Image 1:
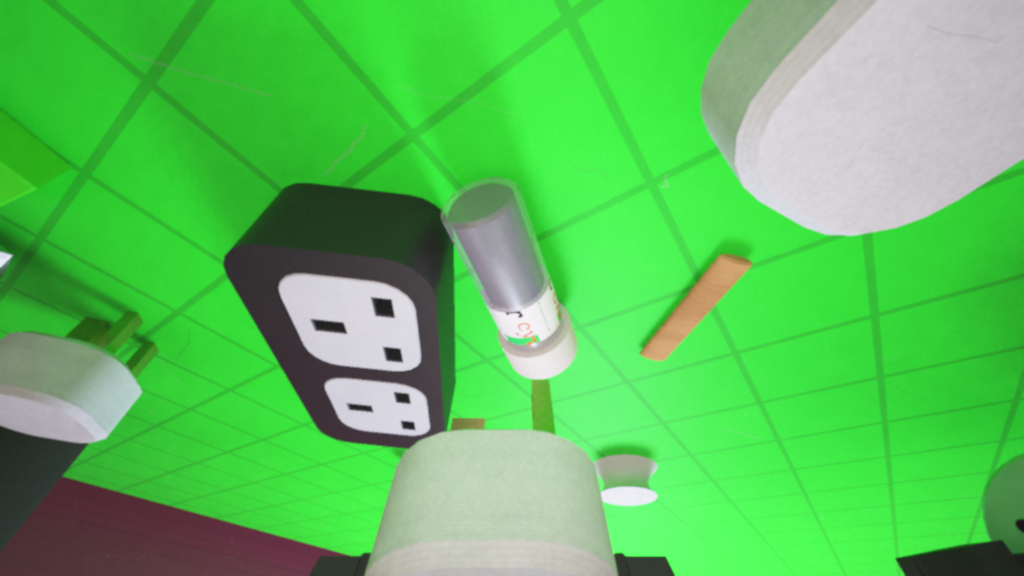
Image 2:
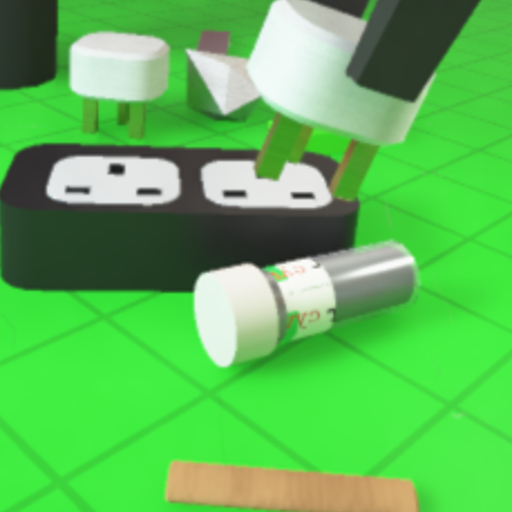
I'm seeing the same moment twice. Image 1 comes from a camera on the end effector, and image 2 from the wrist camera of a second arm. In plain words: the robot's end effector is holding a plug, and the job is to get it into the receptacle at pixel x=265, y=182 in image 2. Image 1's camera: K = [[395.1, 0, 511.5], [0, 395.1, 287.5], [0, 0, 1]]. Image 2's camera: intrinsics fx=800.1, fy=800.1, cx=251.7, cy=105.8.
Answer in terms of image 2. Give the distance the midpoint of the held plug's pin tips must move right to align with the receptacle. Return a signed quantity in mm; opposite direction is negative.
-8
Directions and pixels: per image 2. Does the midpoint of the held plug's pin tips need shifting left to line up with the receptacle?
Yes
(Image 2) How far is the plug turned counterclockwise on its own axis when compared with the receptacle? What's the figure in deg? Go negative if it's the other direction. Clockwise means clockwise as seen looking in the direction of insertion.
+6
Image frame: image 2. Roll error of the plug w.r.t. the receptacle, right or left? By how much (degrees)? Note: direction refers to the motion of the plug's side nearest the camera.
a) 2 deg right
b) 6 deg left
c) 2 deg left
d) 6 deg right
d
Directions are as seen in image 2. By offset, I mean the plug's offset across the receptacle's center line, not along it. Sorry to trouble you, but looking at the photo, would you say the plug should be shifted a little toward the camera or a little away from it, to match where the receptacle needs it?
away
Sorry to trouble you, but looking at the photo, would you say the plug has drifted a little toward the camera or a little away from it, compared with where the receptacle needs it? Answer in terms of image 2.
toward
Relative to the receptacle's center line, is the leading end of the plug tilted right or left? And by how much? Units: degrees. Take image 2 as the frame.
Left, 17 deg
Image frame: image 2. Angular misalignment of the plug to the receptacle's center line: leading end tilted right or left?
Left
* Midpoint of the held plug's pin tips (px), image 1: (499, 422)
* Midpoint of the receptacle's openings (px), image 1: (355, 329)
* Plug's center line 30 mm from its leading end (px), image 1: (495, 552)
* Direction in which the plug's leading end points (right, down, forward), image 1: [0.00, -0.48, 0.88]
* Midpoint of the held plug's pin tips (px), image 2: (294, 169)
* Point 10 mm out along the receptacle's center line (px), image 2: (267, 154)
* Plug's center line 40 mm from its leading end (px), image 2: (354, 35)
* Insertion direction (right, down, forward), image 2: [-0.08, 0.95, 0.32]
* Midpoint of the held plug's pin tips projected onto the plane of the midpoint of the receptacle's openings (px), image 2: (286, 246)
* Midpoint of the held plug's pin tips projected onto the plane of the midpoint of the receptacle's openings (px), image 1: (506, 344)
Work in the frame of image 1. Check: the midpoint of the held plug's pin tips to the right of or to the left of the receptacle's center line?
Right
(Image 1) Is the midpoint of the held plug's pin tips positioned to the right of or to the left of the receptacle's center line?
Right
